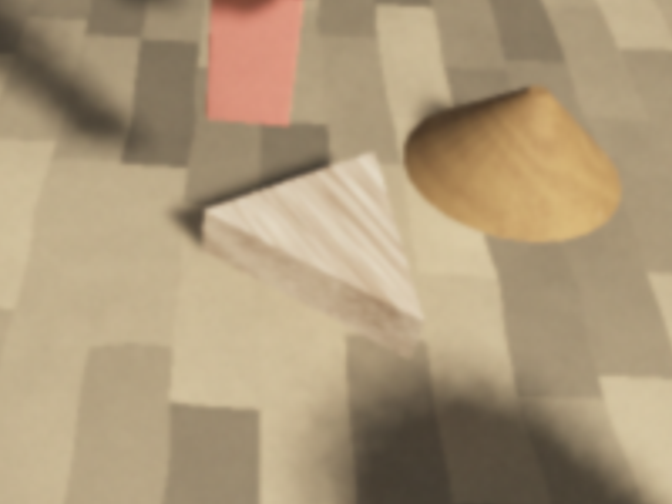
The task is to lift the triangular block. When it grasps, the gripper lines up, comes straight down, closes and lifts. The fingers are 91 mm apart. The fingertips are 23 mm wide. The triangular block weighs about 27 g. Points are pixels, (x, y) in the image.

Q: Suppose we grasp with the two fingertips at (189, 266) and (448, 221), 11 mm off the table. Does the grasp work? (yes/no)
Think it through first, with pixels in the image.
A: Way in: clear.
The fingers overlap it by 7 mm from their tips.
Width at the pads: 56 mm
Once gripped, the pads press on it about 25° from head-on.
Weight: about 27 g
Center of mass: (328, 243), 2 mm horizontally from the middle of where it's gripped
The pads can hold that.
Answer: yes
